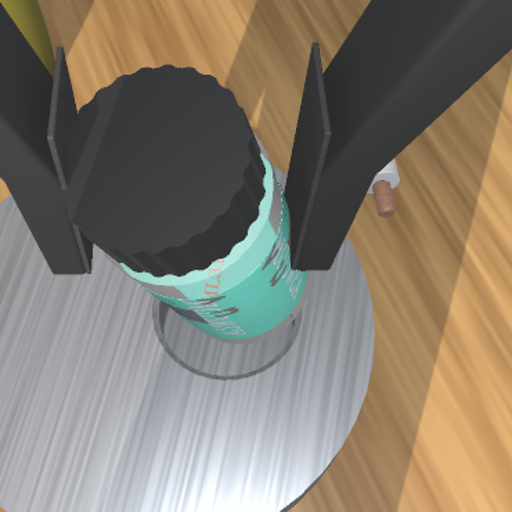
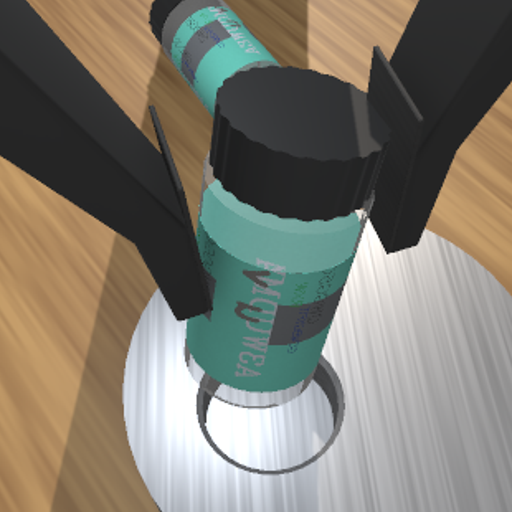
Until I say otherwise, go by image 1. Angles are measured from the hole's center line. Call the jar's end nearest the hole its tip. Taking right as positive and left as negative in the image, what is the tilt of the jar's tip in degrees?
12°
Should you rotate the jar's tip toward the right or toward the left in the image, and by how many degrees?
Toward the left, 12°
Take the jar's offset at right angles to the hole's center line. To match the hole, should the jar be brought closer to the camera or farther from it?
Farther
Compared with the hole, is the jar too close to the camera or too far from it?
Too close
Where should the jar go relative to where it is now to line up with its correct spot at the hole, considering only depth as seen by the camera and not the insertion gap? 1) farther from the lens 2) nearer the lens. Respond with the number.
1
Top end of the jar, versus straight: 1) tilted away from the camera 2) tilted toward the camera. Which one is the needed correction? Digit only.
1
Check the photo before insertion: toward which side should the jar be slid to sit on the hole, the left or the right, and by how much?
The left, 4.8 mm
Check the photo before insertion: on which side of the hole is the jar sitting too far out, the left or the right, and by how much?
The right, 4.8 mm
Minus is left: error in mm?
4.8 mm
